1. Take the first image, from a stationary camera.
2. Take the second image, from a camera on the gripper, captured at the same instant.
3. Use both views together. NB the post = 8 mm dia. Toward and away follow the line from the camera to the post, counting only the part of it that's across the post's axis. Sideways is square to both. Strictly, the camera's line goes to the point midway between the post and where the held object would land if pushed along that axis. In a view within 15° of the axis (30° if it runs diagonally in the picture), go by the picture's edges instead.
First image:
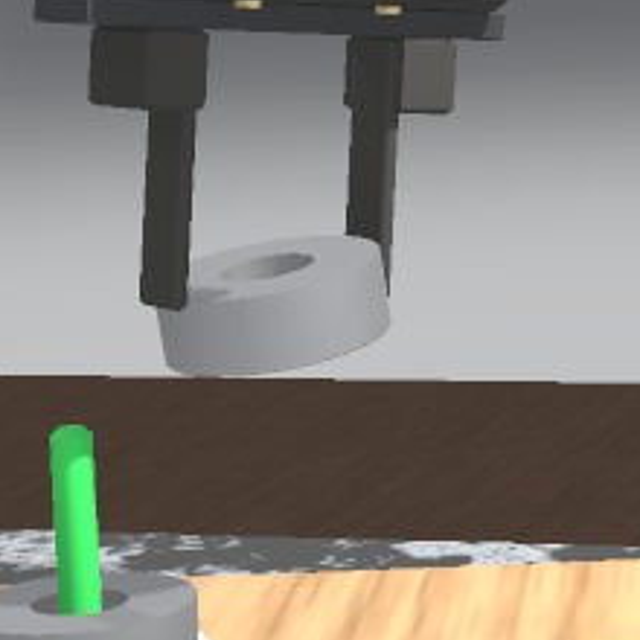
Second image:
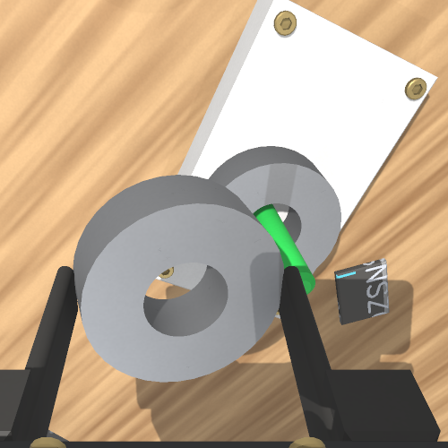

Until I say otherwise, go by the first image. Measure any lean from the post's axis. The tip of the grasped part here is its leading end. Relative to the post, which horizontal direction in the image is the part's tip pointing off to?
Right

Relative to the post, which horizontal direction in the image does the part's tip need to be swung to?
Left

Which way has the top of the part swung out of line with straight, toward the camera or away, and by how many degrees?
Toward the camera, 5°

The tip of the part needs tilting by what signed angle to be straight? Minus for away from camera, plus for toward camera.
+5°

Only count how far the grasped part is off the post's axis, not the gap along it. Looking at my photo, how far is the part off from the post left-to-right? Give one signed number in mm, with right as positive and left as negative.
+40.4 mm

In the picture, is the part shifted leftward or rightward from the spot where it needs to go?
It's shifted rightward.

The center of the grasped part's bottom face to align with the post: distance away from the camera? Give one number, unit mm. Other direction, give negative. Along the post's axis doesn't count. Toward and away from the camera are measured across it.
-7.2
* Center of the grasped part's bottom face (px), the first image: [279, 341]
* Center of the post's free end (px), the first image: [70, 427]
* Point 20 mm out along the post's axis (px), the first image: [65, 324]
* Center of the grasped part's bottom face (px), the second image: [169, 265]
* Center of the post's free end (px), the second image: [302, 288]
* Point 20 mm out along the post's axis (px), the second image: [325, 332]
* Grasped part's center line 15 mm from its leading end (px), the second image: [186, 300]
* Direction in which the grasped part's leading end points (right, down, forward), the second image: [-0.25, -0.54, 0.80]
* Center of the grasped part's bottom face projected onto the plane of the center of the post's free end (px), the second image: [164, 240]
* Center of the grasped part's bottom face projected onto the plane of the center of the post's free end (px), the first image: [282, 404]

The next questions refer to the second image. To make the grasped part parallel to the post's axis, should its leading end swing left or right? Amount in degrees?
Right, 8 degrees

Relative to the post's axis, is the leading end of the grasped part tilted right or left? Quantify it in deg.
Left, 8 degrees
